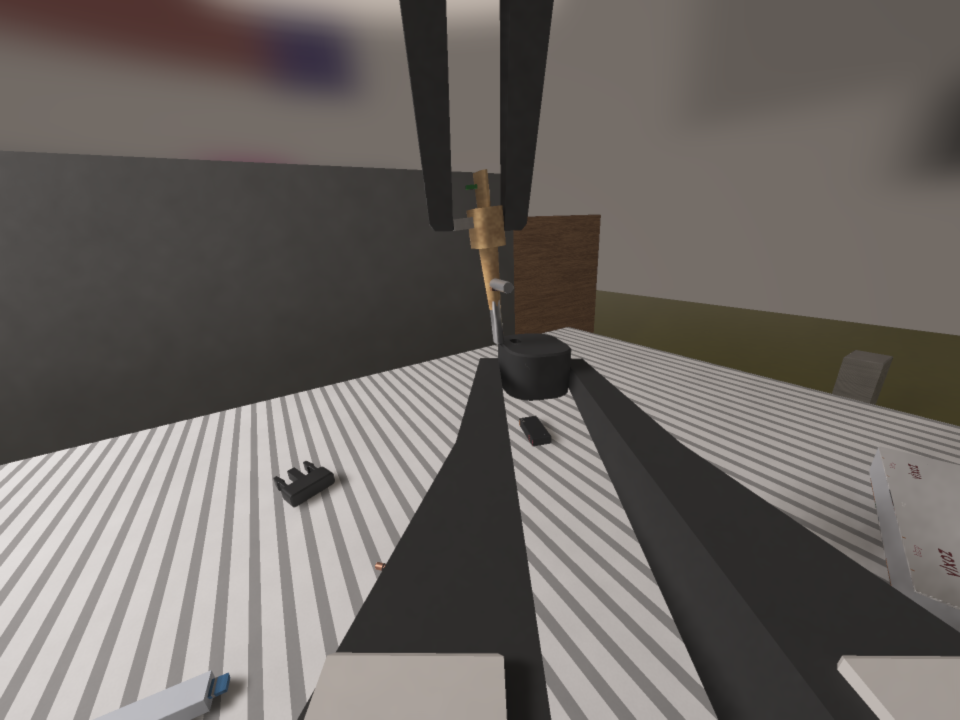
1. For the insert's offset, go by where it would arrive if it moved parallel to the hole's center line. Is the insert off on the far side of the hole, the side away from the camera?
No
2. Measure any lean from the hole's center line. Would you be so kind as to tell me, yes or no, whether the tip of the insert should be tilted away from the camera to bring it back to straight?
No
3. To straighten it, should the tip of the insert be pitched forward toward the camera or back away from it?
The tip should be pitched forward toward the camera.
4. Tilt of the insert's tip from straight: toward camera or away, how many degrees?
Away, 3°
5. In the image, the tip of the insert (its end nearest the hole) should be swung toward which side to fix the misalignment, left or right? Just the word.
left
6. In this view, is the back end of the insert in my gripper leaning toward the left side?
Yes
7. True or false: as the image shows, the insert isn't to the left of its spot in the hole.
False
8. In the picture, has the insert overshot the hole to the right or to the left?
It has overshot to the left.
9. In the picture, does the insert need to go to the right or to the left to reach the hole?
It needs to go to the right.
